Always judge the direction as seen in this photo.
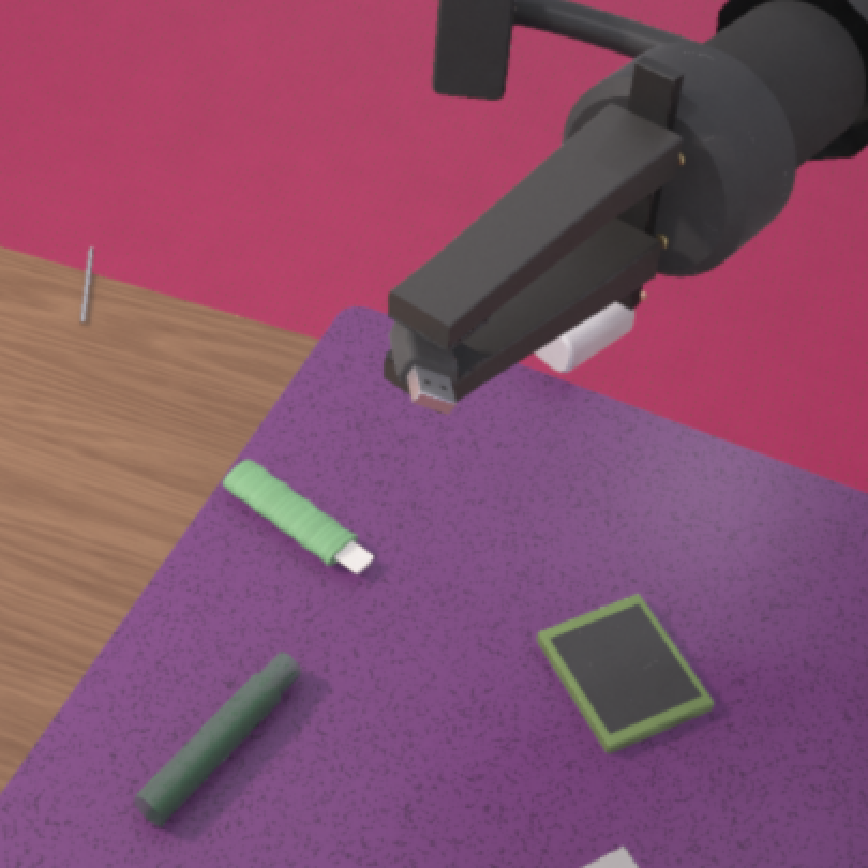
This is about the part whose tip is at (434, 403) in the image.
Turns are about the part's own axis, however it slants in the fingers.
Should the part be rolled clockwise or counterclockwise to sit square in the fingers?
counterclockwise
